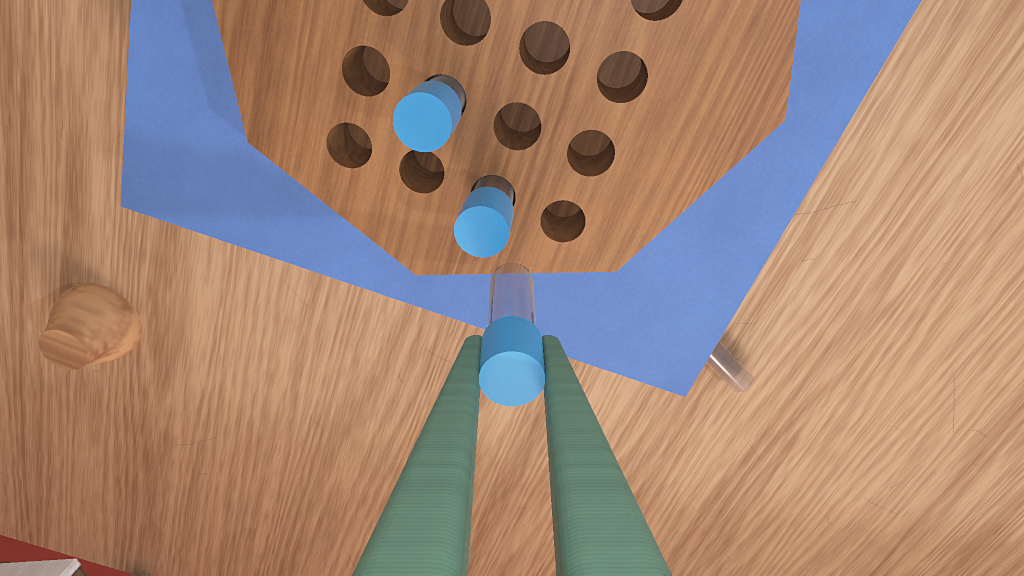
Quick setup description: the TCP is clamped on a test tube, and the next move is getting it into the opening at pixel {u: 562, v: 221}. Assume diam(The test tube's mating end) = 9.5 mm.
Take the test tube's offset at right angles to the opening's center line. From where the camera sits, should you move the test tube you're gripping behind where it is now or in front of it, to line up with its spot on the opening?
In front
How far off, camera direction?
9 mm too far from the camera.
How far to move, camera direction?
9 mm toward the camera.
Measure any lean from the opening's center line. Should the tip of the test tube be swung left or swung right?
It should be swung right.
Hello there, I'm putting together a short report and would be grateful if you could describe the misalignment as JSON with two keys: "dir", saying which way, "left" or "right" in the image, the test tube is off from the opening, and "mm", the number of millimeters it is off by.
{"dir": "left", "mm": 10}
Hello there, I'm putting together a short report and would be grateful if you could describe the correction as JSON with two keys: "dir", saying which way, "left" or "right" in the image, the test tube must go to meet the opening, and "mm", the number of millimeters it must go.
{"dir": "right", "mm": 10}
